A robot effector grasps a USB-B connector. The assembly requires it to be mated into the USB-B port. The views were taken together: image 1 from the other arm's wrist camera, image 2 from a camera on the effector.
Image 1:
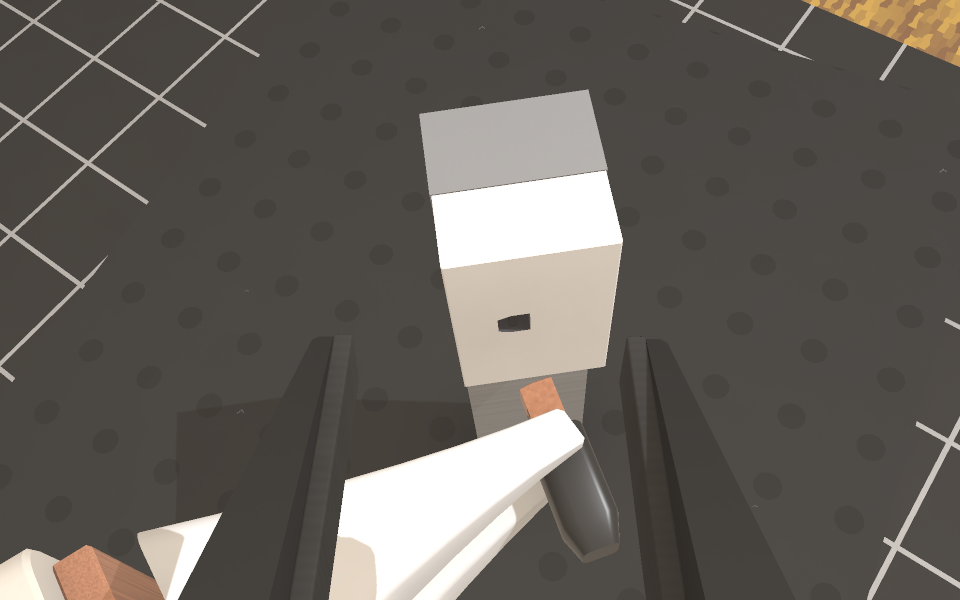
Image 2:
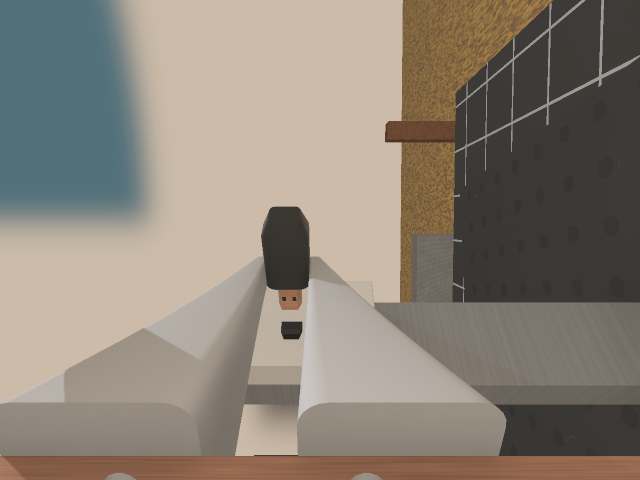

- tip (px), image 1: (535, 388)
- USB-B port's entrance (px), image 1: (514, 323)
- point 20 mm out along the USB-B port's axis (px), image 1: (527, 403)
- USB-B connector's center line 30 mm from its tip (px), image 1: (585, 513)
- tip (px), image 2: (290, 302)
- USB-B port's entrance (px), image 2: (291, 330)
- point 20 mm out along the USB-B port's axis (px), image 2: (288, 302)
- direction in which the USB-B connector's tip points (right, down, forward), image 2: [0.00, 0.79, 0.62]
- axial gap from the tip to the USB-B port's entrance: 0.0165 m
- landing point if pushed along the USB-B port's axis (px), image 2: (293, 325)
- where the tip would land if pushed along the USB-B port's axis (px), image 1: (524, 323)

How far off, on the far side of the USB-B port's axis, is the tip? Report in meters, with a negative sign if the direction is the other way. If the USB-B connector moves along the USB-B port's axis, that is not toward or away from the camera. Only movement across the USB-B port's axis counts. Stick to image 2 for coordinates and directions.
0.0022

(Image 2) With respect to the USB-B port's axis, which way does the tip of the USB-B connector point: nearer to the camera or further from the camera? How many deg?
nearer, 11°

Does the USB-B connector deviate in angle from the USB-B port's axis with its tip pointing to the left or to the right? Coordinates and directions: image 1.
left

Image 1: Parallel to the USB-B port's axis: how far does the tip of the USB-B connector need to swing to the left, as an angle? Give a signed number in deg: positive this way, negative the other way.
-11
